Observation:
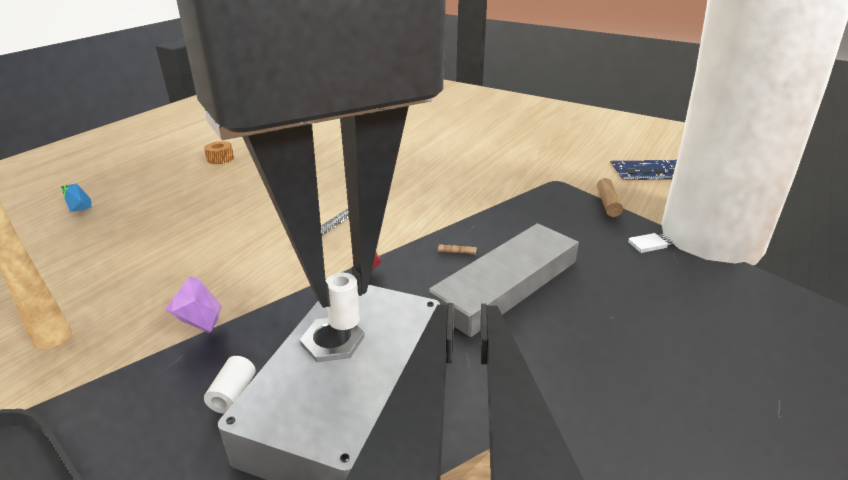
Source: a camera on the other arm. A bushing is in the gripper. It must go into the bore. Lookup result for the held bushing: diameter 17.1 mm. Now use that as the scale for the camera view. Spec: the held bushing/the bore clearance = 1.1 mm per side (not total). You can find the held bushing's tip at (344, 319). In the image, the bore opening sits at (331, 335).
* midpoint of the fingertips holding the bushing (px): (342, 297)
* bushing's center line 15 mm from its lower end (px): (342, 298)
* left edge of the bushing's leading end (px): (328, 321)
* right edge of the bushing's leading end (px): (359, 317)
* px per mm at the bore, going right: 1.9
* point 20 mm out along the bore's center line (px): (328, 306)
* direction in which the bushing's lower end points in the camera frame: [-0.01, 0.84, 0.54]
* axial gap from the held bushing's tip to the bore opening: 1.2 mm
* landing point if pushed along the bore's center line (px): (344, 321)
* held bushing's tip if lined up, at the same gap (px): (331, 333)
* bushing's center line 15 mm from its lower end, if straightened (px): (341, 298)
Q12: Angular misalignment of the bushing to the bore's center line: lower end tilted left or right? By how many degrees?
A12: 1° left
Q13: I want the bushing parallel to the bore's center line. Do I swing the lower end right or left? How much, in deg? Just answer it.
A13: 1° right
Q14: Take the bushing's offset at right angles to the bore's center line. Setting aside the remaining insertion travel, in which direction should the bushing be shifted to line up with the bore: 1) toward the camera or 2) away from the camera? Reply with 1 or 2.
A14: 1
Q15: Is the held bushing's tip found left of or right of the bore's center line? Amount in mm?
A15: 7.6 mm right
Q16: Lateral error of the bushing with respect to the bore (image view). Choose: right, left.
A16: Right
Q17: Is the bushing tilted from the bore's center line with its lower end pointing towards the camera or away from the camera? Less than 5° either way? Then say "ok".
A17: ok
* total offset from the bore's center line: 12.4 mm
